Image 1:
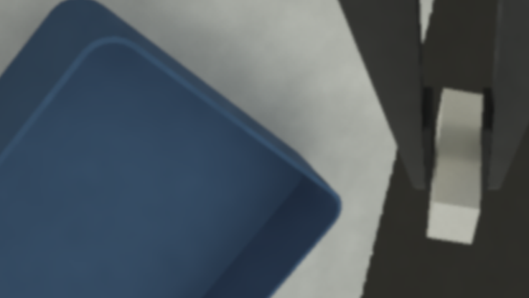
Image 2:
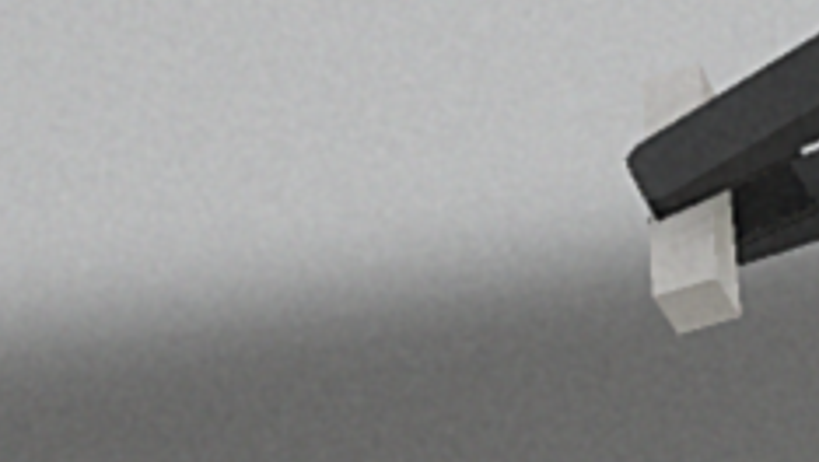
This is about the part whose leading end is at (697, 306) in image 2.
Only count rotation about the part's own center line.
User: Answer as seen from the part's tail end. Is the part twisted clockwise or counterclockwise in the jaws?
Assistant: Clockwise
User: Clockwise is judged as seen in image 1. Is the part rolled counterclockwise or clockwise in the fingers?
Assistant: Clockwise
